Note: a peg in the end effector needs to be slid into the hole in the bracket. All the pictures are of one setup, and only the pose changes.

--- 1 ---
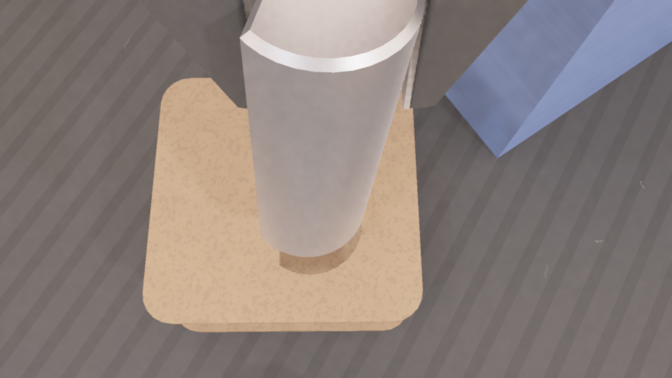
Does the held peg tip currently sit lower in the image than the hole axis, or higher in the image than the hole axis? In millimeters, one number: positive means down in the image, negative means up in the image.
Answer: -0.2

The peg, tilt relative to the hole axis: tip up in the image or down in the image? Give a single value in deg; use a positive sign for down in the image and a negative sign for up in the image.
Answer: 9
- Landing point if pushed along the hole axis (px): (310, 222)

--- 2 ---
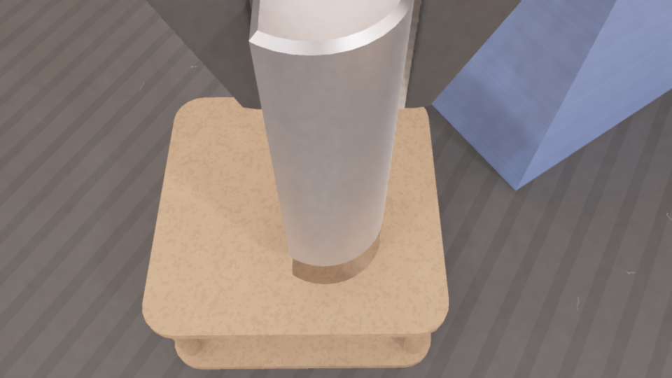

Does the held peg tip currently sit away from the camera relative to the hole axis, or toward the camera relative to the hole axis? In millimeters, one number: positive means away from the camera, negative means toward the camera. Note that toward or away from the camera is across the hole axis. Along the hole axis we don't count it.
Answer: 0.0

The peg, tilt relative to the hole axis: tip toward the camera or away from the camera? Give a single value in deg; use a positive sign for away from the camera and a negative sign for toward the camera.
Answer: 0
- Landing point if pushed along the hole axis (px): (325, 231)

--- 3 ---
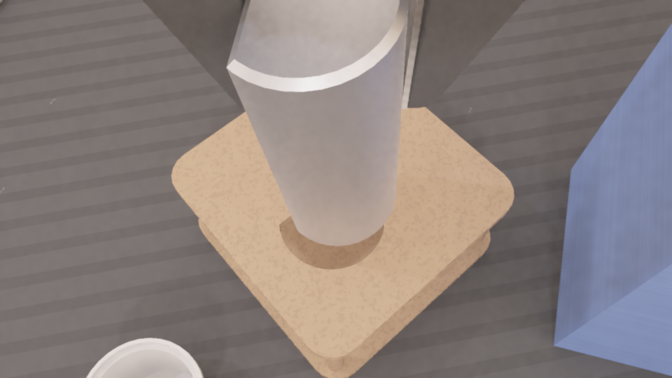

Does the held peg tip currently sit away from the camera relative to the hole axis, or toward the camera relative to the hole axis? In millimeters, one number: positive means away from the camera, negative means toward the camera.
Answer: 0.4

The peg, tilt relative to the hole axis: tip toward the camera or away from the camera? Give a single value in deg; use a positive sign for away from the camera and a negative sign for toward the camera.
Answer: 5
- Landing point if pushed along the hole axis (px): (340, 217)

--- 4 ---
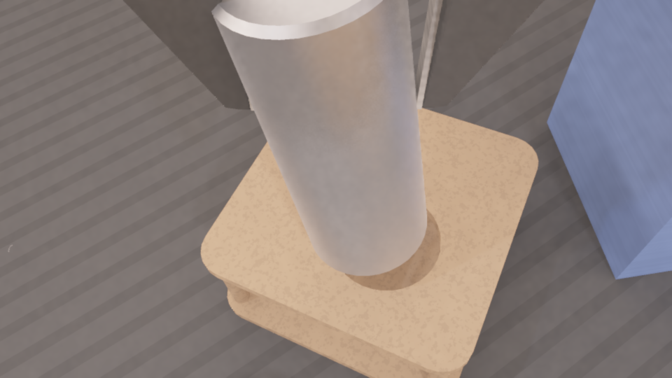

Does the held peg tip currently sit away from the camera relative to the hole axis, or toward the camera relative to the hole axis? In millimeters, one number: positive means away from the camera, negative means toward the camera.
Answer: -2.7

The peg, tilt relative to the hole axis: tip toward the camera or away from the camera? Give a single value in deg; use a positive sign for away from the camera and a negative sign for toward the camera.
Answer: -3
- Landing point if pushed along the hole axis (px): (368, 248)

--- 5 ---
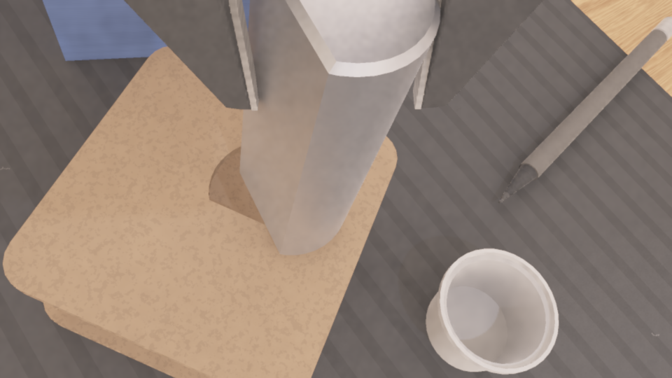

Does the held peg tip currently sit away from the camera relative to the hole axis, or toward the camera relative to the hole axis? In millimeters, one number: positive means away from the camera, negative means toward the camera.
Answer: -1.7

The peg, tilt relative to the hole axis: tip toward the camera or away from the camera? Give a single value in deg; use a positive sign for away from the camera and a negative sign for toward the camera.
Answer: 0
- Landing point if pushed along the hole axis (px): (289, 202)

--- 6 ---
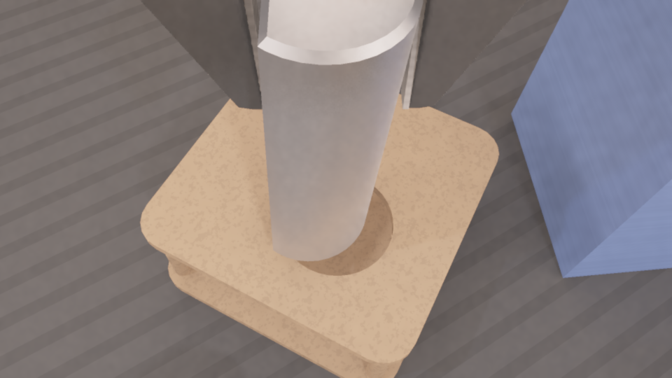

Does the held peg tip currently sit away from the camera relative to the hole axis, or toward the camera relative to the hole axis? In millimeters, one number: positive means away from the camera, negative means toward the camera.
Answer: 1.0

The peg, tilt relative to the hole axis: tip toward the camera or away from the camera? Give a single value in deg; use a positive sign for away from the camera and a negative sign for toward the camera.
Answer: 1
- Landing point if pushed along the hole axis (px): (308, 217)

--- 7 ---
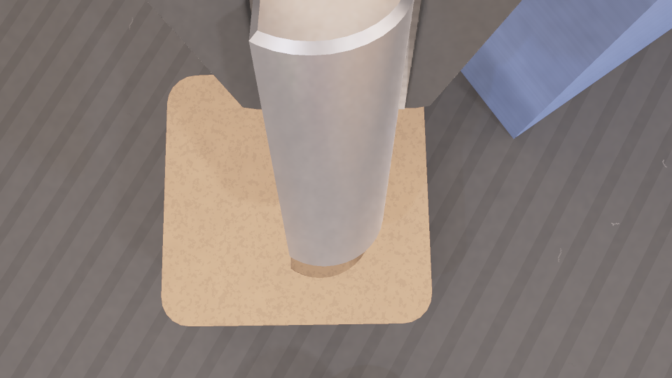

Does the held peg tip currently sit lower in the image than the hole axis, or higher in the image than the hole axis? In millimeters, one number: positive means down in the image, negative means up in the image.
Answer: -0.9

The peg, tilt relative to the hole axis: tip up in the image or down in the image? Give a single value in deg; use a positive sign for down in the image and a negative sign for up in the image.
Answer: 21
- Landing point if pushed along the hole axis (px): (329, 222)

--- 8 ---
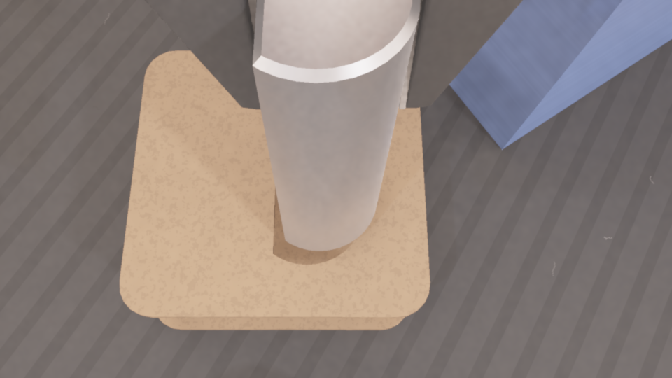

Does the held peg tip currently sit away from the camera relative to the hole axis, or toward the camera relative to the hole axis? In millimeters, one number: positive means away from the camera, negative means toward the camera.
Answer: 1.9

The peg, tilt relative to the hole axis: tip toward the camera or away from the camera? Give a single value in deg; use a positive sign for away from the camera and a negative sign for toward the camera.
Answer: -5
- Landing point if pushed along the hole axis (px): (319, 201)
